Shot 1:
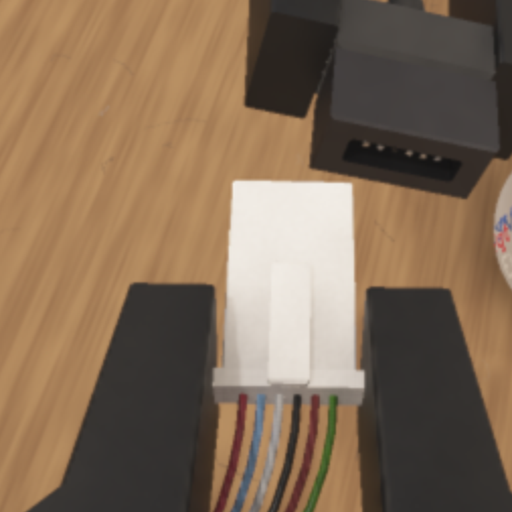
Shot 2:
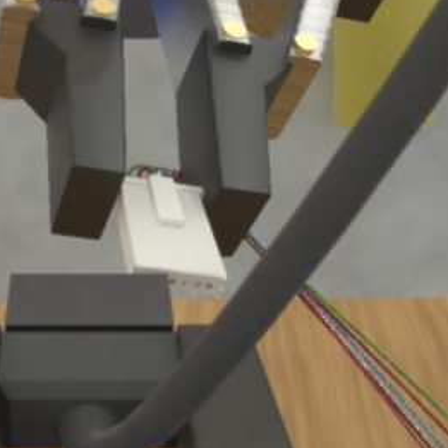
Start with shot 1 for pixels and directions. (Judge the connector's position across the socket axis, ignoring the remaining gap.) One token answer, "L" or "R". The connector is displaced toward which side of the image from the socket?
L

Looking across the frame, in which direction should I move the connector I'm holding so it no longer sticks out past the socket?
To the right.

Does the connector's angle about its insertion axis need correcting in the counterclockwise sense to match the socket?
No.

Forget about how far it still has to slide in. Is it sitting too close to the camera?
Yes

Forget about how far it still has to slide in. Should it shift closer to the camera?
No

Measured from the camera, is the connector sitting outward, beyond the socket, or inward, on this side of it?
Inward

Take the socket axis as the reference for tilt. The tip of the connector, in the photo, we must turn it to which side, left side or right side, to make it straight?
right
